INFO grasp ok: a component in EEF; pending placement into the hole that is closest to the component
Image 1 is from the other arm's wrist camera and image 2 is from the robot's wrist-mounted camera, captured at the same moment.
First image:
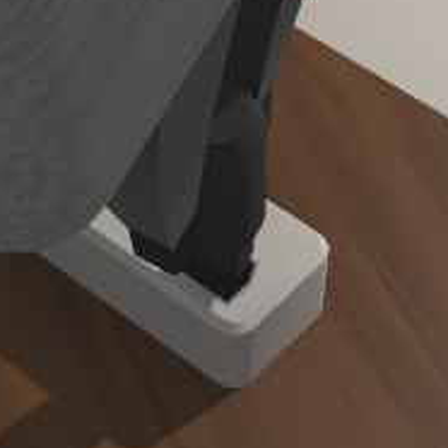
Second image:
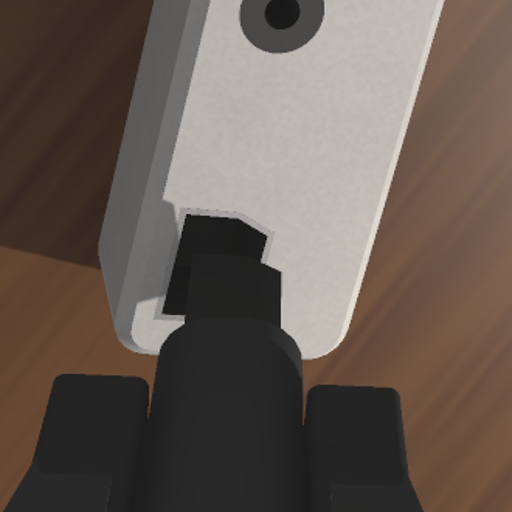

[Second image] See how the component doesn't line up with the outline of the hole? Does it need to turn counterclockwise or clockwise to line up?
clockwise

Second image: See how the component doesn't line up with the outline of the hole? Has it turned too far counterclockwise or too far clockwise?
counterclockwise

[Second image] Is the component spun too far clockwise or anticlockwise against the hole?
anticlockwise

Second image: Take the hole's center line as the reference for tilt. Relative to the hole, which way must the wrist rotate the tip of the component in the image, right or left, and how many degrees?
Left, 17 degrees

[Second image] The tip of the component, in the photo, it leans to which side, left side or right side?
right

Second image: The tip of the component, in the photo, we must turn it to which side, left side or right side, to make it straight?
left

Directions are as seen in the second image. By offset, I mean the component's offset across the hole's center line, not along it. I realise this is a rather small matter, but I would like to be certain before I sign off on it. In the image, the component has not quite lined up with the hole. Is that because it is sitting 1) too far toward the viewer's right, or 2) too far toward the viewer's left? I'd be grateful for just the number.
1

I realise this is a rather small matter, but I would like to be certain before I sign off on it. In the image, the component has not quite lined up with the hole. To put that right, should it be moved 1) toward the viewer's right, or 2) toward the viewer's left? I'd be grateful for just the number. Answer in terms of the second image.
2
